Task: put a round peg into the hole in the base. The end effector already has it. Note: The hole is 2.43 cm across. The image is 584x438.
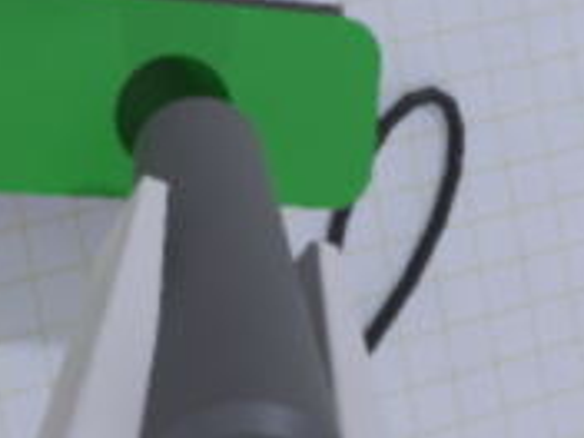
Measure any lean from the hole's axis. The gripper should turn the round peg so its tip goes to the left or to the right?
So the tip goes to the left.
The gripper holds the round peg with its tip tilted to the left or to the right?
The tip is tilted to the right.
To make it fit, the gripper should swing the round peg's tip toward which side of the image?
Left
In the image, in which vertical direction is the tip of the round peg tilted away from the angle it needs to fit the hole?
Up
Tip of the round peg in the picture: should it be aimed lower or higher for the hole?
lower
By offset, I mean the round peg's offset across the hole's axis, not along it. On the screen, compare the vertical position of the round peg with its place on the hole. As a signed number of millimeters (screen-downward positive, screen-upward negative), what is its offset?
+5 mm
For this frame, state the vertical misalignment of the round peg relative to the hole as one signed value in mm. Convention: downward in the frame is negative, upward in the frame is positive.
-5 mm
